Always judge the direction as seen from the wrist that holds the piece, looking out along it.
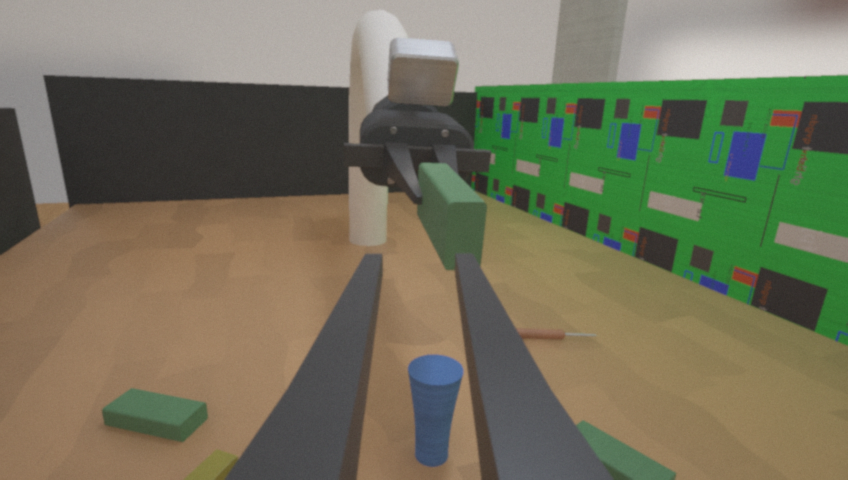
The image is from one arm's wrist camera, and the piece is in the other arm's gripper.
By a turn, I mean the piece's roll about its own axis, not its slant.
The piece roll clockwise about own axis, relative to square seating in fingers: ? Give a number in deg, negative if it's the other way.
1
